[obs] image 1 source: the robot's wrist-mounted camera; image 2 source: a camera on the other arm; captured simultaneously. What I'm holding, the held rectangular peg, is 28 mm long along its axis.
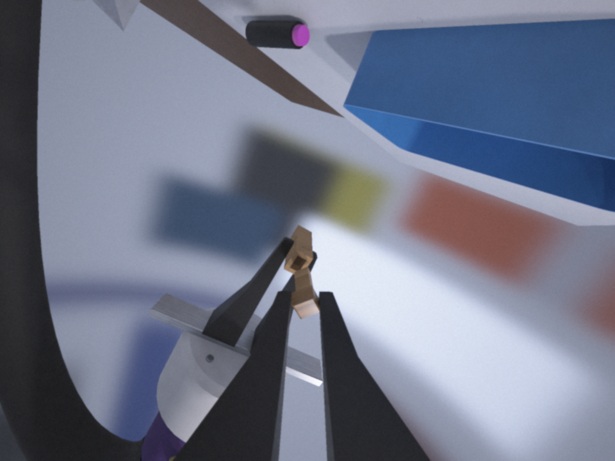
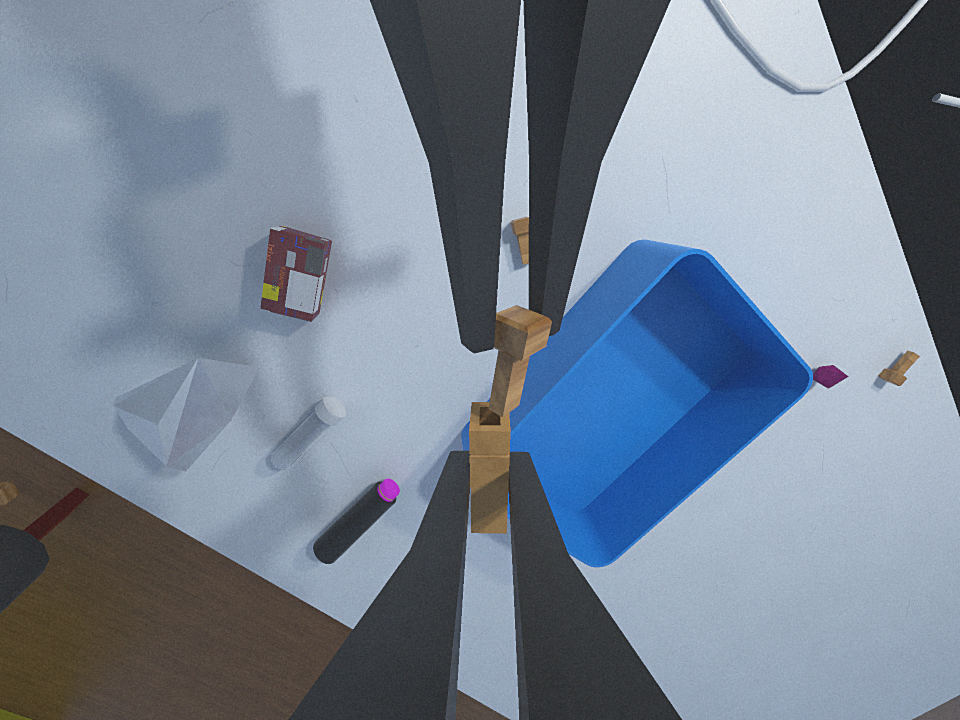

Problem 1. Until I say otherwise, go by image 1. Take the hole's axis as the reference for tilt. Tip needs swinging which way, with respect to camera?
Away from the camera.
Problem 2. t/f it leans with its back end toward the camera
false
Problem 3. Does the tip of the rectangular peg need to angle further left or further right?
Further right
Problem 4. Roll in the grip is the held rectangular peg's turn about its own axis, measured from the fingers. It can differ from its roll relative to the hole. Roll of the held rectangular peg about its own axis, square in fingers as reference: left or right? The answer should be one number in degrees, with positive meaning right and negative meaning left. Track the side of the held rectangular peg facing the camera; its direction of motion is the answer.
-23
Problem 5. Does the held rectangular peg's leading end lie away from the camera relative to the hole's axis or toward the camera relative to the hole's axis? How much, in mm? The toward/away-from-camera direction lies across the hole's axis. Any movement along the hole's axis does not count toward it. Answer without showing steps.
Away, 3.0 mm
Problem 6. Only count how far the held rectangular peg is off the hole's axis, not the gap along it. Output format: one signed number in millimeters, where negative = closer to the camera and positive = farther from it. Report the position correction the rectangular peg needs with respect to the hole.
-3.0
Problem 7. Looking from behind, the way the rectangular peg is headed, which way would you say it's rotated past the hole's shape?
Clockwise.
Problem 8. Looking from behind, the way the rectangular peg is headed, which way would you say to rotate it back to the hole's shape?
Counterclockwise.
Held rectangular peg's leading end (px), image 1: (302, 272)
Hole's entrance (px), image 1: (298, 263)
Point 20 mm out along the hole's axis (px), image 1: (296, 284)
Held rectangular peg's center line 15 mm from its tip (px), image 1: (304, 290)
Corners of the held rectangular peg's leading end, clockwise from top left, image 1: (294, 271), (307, 266), (310, 272), (297, 277)
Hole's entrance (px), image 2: (489, 415)
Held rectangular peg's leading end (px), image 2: (503, 407)
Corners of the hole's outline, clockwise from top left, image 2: (479, 406), (500, 407), (500, 425), (478, 425)
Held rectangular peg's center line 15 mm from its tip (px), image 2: (512, 361)
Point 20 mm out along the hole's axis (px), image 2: (490, 352)
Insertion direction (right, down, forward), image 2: [0.00, 0.89, 0.45]
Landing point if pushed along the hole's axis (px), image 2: (503, 418)
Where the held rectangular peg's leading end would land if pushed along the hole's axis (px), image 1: (302, 268)
